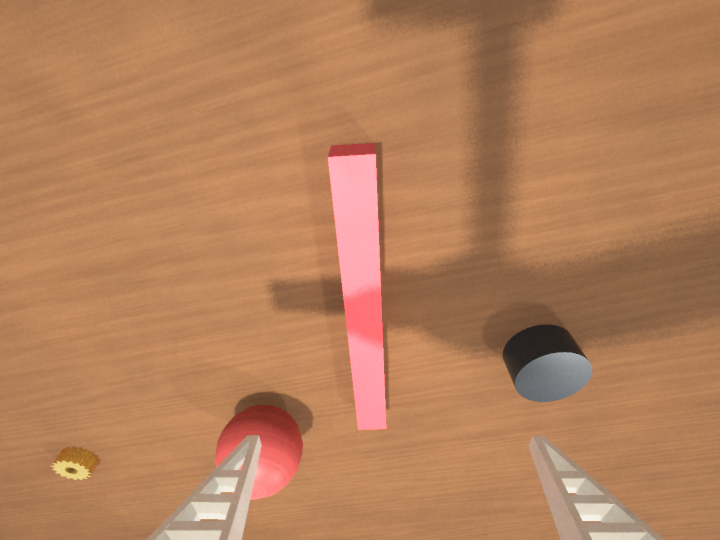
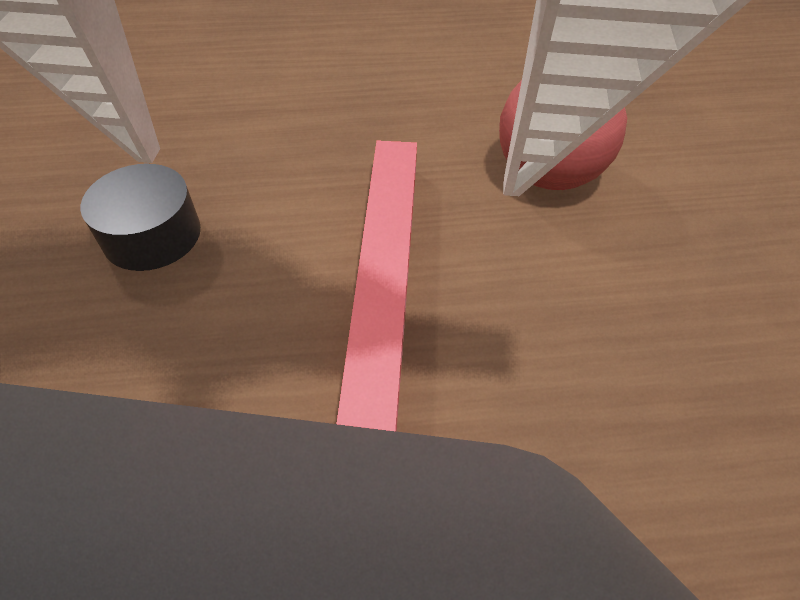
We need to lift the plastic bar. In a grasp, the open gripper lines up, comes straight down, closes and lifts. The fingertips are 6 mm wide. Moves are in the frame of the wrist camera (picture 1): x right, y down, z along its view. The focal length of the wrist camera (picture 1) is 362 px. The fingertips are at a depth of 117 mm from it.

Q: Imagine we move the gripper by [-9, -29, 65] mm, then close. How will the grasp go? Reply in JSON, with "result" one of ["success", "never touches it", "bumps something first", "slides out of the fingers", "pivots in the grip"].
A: {"result": "never touches it"}

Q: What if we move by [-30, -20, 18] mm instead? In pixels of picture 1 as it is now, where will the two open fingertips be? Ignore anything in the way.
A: [191, 364] and [426, 364]

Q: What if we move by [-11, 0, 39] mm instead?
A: [259, 397] and [461, 398]

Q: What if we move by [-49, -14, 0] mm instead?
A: [107, 396] and [376, 396]

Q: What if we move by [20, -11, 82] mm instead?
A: [338, 350] and [496, 350]
